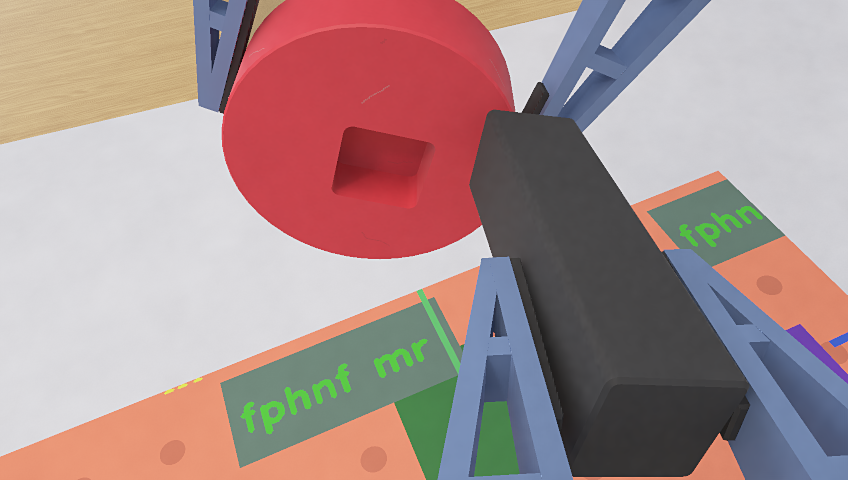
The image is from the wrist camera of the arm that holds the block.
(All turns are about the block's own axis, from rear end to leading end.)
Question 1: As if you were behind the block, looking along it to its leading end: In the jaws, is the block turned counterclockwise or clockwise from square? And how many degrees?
clockwise, 10.9 deg

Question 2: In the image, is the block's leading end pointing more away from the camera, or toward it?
away
